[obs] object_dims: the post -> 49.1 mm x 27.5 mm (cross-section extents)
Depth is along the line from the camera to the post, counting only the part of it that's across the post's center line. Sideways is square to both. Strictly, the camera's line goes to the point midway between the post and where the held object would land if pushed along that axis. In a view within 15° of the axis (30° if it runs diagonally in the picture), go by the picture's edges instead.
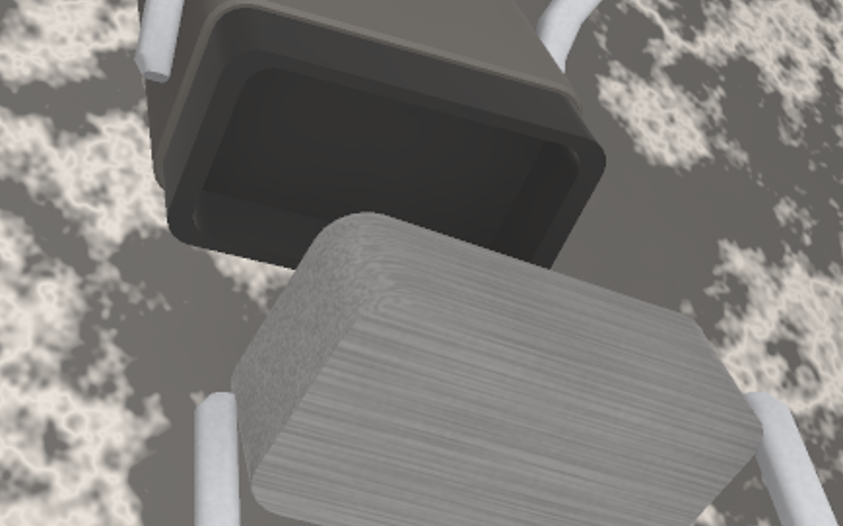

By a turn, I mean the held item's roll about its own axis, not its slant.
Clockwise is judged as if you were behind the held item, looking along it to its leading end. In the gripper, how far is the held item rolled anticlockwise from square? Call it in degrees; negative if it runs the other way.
-26
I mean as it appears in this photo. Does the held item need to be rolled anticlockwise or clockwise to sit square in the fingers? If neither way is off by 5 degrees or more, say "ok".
Anticlockwise
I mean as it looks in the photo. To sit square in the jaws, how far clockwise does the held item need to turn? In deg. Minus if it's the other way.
-26
